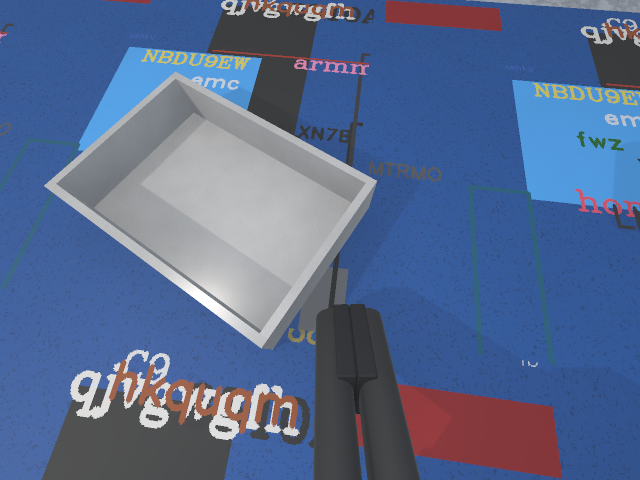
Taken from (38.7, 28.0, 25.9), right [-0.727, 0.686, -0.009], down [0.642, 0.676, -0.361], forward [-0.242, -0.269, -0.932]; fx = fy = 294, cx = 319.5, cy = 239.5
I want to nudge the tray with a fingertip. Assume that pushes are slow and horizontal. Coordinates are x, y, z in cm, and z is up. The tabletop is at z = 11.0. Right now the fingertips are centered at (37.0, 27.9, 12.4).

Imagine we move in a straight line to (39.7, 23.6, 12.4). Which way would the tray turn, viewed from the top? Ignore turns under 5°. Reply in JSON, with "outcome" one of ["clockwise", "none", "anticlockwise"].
{"outcome": "clockwise"}

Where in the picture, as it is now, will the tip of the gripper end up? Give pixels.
(241, 294)

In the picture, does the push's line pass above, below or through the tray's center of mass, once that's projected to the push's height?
Below it
